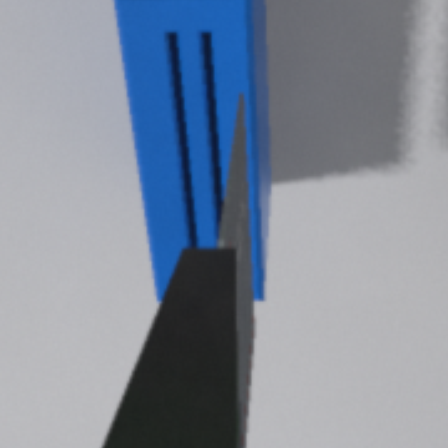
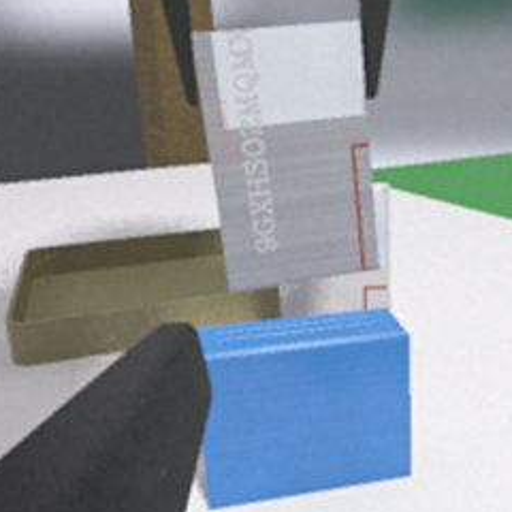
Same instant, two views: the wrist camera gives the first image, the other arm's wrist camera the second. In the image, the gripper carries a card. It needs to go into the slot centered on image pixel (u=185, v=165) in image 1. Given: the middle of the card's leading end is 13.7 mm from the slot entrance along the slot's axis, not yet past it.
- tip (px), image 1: (248, 223)
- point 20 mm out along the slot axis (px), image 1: (176, 215)
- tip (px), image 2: (306, 280)
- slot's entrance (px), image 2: (298, 332)
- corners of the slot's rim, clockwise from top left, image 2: (217, 340), (373, 322), (375, 324), (218, 342)
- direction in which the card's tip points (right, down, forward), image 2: [0.08, 0.95, 0.30]
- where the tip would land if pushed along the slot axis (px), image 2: (308, 316)
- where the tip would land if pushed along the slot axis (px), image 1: (250, 189)
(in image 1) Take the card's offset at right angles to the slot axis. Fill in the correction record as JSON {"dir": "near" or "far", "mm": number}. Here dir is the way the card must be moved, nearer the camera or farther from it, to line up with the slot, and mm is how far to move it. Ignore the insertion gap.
{"dir": "near", "mm": 3}
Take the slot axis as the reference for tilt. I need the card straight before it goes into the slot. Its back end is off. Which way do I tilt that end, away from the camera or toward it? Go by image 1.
Away from the camera.
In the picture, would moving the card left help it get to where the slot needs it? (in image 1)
Yes
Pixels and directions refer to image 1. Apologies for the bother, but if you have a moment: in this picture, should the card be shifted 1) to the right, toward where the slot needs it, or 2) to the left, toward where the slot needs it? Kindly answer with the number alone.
2
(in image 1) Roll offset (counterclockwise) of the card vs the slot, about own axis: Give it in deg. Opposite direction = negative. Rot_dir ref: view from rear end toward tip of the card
0
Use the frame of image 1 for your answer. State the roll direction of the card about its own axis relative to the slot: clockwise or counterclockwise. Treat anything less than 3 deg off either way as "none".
none
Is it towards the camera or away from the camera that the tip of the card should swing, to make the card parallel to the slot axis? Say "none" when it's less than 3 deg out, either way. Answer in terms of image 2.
none
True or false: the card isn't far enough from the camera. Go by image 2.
False
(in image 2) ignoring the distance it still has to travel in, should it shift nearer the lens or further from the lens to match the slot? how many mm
nearer the lens, 15 mm
